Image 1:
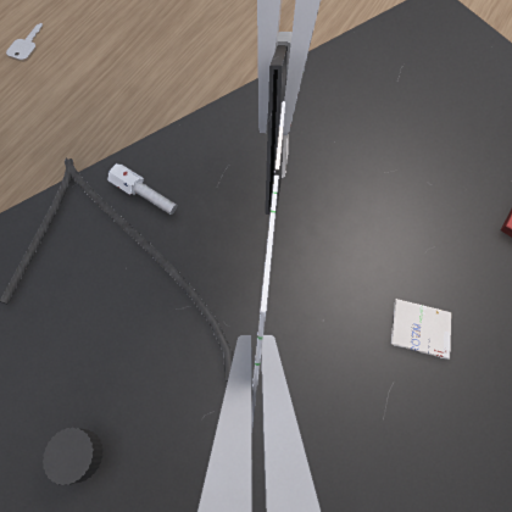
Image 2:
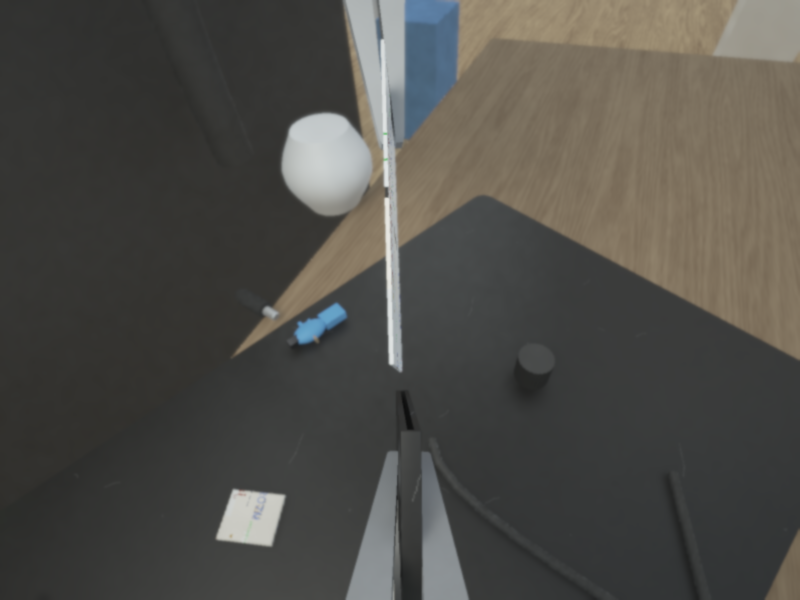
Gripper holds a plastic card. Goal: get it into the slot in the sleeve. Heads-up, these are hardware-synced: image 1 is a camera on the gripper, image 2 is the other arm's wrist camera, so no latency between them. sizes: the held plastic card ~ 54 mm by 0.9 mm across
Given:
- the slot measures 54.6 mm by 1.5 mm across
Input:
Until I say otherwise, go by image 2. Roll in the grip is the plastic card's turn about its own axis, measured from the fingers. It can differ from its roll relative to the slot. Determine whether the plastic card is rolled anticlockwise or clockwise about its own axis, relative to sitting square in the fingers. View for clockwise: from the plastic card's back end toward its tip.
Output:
clockwise
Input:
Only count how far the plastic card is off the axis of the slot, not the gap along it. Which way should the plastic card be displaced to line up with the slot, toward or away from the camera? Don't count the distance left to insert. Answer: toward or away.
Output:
toward
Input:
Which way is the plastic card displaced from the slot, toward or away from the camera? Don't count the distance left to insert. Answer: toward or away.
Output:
away
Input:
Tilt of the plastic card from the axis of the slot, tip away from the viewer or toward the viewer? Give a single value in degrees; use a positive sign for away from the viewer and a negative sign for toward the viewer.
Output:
-8
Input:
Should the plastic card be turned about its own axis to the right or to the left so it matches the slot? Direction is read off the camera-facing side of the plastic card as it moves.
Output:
right
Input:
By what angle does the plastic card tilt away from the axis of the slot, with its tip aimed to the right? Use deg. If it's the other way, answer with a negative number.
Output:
1
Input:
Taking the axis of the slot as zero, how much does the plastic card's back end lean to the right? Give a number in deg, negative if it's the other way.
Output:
-1
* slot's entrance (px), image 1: (273, 144)
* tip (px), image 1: (276, 172)
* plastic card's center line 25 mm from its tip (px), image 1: (271, 216)
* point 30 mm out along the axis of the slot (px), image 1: (265, 181)
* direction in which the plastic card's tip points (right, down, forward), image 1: [0.11, -0.49, 0.86]
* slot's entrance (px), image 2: (405, 405)
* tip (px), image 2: (397, 369)
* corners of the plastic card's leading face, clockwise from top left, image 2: (389, 365), (393, 364), (402, 372), (399, 372)
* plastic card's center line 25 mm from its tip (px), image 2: (394, 285)
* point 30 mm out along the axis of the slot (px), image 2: (404, 295)
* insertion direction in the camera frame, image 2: [0.01, 1.00, -0.07]
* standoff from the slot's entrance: 9 mm
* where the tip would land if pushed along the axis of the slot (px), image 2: (397, 401)
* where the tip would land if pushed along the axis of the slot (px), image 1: (278, 161)
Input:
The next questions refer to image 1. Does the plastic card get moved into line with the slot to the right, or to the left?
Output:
left
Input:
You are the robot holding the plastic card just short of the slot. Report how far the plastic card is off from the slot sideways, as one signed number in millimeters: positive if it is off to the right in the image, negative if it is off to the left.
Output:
+3 mm
